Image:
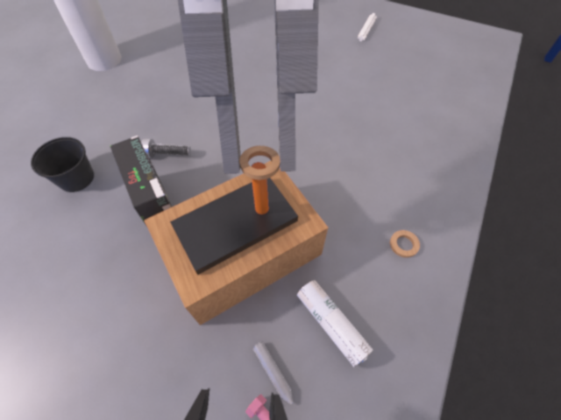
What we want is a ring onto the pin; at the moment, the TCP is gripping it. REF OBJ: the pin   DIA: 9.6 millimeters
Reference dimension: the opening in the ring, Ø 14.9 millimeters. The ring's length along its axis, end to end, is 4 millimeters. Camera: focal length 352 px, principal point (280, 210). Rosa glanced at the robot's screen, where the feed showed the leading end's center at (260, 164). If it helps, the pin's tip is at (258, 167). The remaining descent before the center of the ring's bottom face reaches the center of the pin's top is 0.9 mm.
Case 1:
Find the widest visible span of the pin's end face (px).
13 px

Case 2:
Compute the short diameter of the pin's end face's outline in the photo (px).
10 px

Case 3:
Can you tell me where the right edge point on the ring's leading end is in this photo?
(279, 163)

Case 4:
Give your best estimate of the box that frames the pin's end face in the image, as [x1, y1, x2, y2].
[251, 162, 264, 172]

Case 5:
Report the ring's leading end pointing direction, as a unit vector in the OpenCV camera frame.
[-0.02, 0.57, 0.82]

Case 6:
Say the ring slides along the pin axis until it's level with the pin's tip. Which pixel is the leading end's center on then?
(260, 165)

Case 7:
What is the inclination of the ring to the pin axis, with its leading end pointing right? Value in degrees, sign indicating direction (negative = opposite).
-2

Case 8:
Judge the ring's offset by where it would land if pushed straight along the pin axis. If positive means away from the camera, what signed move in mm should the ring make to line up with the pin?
-1.3 mm

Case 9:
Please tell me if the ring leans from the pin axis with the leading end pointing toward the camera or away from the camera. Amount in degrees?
Toward, 3°

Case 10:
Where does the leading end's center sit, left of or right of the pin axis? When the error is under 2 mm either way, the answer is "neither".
neither
